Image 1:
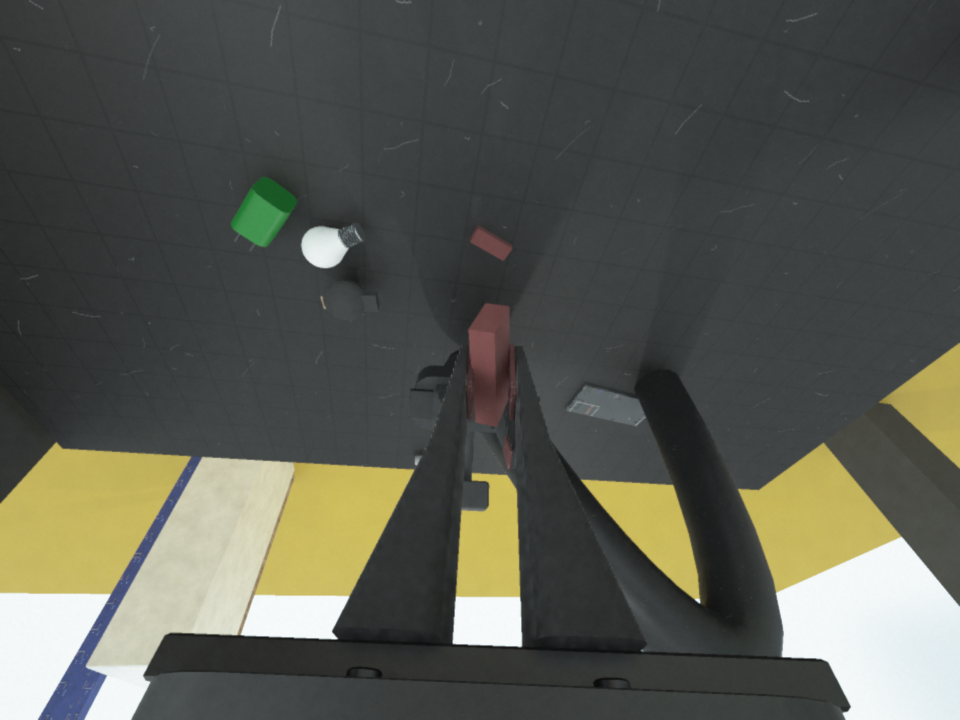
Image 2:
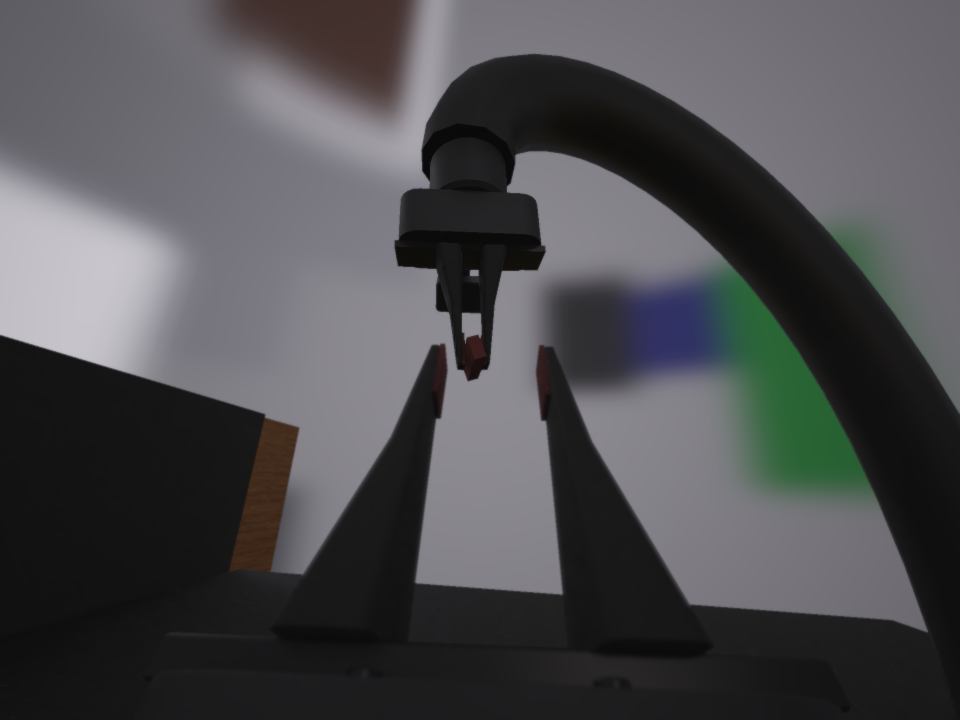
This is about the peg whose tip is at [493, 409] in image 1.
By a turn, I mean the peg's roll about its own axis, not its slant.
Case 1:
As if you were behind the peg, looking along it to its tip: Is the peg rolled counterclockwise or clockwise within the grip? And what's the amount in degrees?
clockwise, 17°
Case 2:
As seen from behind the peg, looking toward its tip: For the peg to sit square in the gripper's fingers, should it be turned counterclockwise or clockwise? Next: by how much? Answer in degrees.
counterclockwise, 17°
